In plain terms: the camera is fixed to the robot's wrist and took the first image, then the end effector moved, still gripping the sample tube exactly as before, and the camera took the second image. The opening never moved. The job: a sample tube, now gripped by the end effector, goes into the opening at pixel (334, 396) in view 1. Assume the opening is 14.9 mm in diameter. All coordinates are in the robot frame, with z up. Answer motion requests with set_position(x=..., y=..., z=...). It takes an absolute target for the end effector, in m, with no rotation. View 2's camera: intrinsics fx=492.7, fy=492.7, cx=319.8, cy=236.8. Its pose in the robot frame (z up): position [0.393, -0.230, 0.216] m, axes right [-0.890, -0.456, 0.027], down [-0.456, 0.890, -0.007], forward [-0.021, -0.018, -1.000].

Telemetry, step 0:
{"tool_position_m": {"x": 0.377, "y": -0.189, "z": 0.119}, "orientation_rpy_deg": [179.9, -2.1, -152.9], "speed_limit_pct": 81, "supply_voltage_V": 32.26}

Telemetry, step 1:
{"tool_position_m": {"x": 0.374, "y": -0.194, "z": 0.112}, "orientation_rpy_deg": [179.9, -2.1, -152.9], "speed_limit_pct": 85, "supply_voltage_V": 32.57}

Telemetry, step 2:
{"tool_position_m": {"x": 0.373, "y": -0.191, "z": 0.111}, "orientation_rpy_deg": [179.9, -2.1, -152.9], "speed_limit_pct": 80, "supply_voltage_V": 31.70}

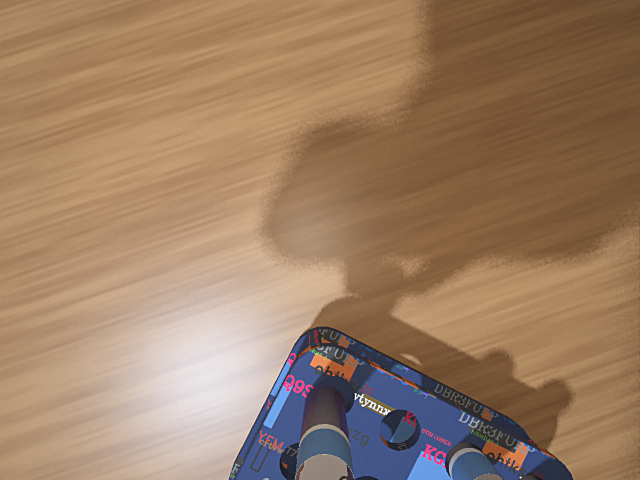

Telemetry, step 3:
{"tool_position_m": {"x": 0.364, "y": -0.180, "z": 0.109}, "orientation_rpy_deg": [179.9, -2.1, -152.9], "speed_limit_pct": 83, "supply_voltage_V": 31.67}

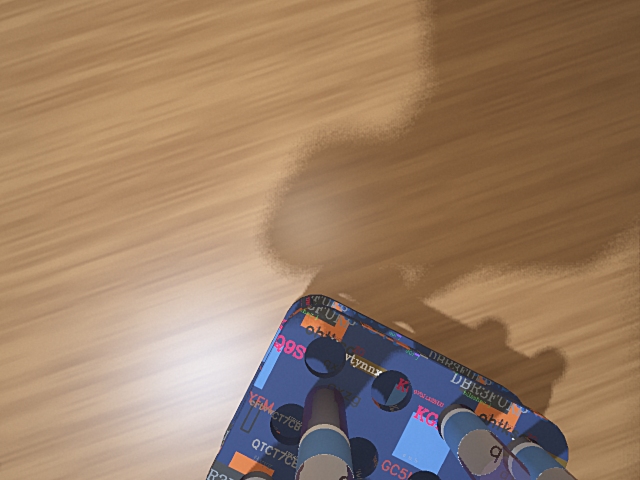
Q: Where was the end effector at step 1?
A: {"x": 0.374, "y": -0.194, "z": 0.112}
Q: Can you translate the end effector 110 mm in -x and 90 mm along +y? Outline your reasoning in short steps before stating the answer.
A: Now at {"x": 0.364, "y": -0.180, "z": 0.109}
Move by {"x": -0.110, "y": 0.090, "z": 0.000}
x: 0.364 - 0.110 = 0.254
y: -0.180 + 0.090 = -0.090
z: 0.109 + 0.000 = 0.109
=> set_position(x=0.254, y=-0.090, z=0.109)
